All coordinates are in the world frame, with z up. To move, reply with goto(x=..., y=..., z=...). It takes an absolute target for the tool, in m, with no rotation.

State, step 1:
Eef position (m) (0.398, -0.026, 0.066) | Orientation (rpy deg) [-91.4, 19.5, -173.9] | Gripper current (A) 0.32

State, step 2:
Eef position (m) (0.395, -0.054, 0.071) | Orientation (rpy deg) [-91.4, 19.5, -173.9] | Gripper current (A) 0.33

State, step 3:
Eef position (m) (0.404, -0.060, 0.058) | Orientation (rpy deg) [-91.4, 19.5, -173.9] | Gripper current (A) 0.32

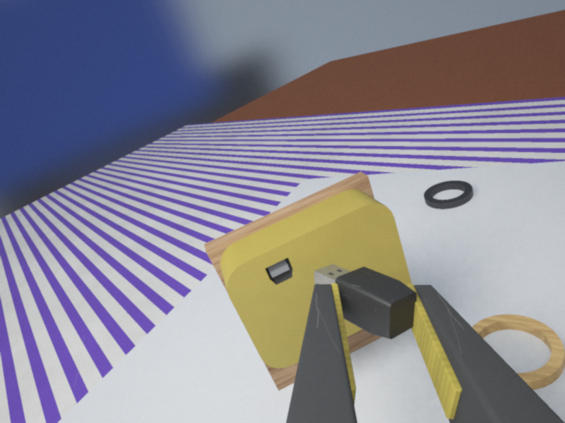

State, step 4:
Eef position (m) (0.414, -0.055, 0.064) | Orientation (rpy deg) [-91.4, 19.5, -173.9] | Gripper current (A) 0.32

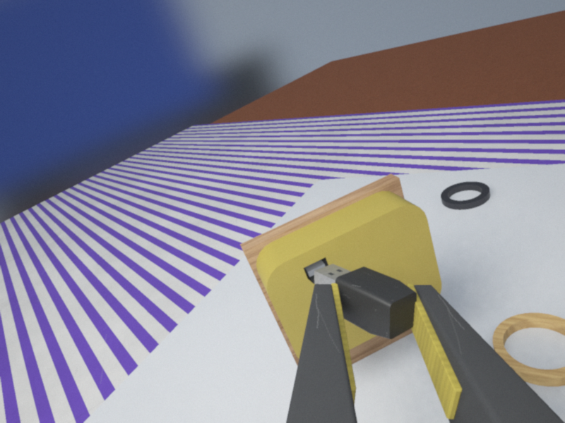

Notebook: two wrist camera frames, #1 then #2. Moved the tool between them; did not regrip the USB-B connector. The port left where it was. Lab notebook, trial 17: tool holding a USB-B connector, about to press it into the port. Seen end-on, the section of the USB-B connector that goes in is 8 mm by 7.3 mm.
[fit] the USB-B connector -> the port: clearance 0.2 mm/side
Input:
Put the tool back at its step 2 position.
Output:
goto(x=0.395, y=-0.054, z=0.071)

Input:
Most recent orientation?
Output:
[-91.4, 19.5, -173.9]

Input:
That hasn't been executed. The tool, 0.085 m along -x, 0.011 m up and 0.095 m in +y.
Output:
goto(x=0.329, y=0.040, z=0.075)
